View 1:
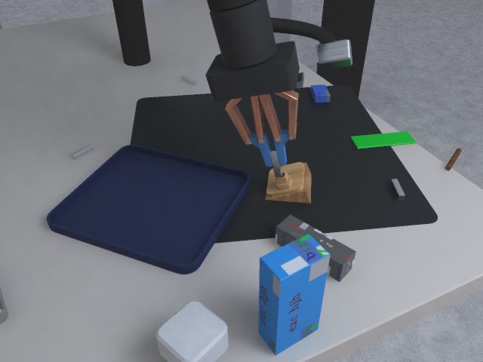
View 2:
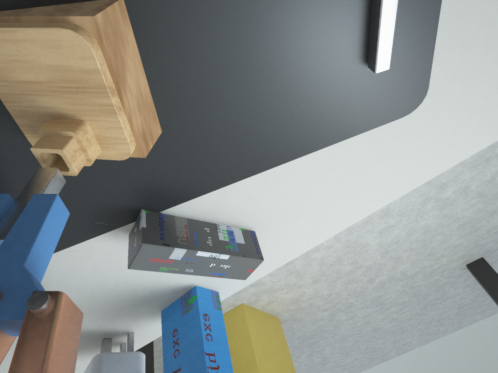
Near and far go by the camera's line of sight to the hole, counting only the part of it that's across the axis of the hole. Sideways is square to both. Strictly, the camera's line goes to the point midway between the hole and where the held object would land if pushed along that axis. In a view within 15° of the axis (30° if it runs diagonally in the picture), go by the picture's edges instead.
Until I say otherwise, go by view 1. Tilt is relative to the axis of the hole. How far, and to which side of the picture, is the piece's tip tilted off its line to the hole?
7° to the left
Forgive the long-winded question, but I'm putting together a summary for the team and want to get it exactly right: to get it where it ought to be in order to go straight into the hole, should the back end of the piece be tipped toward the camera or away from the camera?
Away
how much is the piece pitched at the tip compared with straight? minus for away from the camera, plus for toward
-2°
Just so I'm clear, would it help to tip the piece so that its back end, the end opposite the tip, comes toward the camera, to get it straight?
No
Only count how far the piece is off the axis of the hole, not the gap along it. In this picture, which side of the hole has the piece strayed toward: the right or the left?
It has strayed toward the left.
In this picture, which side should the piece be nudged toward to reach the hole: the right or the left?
It should be nudged toward the right.
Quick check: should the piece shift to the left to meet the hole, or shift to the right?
It should shift to the right.
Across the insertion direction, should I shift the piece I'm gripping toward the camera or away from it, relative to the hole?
I should shift it away from the camera.
